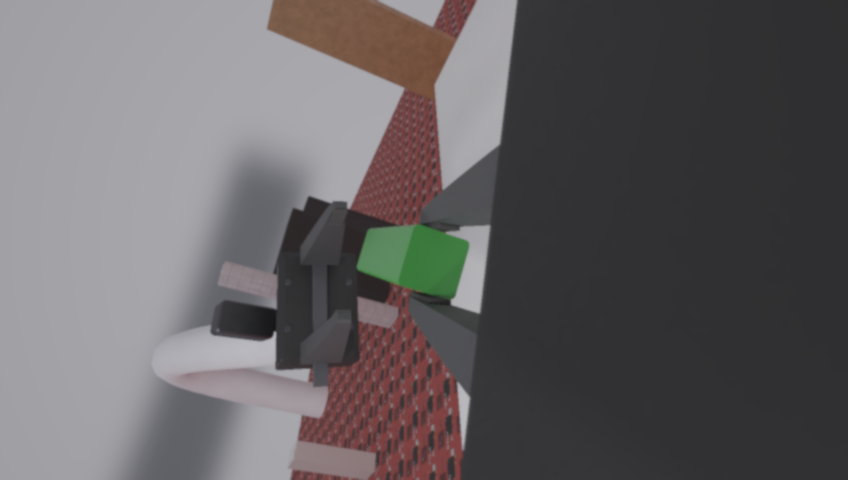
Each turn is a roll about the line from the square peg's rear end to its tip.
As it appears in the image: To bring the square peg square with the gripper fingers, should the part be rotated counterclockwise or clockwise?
Counterclockwise

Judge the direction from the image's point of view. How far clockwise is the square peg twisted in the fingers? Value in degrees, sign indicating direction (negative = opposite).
9
